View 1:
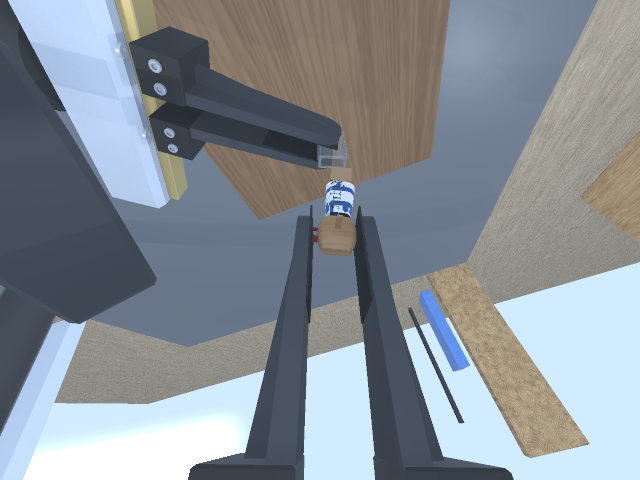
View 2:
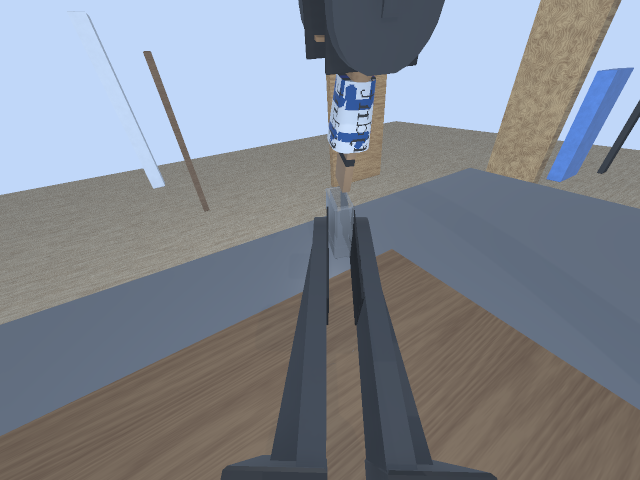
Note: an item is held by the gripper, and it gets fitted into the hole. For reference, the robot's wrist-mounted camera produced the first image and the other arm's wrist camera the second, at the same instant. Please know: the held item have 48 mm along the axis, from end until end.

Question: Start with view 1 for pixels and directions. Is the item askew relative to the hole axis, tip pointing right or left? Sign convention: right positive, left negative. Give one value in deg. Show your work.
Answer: Tip at [341, 169]
30 mm back along its center line: [338, 215]
If it were straight, that would be at [347, 213]
The difference has a component of 9.2 px left
At about 2.5 px/mm, that's 9.2 / 2.5 = 3.7 mm
Its rear end leans asin(3.7 / 30) = 7° that way, so its tip points right
So: +7
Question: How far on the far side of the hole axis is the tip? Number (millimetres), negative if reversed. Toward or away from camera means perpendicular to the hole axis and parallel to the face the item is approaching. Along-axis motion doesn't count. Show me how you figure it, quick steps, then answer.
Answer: View 1: tip at [341, 169], hole at [332, 162]
View 2: tip at [342, 184], hole at [339, 196]
Let g be the gap along the axis, d the offset away from view 1's camera, and s the offset to the right in view 1
s ≈ 3.9 mm
In view 1 it looks 3.6 mm out along the axis: 0.55 g + 0.84 d - 0.02 s = 3.6
In view 2 it looks 4.4 mm out along the axis: 0.83 g + 0.26 d + 0.5 s = 4.4
Solving: g = 2.0 mm, d = 3.1 mm
So: +3.1
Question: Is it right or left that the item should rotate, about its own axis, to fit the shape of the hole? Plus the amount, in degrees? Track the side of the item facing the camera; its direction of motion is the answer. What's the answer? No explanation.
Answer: Right, 1°
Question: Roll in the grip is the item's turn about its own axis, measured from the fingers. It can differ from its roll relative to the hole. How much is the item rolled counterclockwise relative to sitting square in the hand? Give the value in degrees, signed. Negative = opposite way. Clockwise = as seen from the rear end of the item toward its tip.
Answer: -3
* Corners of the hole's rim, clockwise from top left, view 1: [321, 158], [344, 159], [343, 166], [320, 165]
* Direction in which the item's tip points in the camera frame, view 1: [0.10, -0.80, 0.59]
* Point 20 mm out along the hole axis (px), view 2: [340, 136]
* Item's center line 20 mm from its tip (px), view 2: [349, 125]
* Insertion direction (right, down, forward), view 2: [0.04, 0.71, 0.70]
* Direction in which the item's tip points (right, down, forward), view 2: [-0.03, 0.64, 0.77]
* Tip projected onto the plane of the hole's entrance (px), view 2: [342, 189]
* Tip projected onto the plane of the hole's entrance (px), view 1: [341, 167]
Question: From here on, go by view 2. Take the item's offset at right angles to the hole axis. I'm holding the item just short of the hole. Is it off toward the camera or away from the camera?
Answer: It's off away from the camera.
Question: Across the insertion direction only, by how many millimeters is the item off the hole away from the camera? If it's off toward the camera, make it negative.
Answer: +4.9 mm
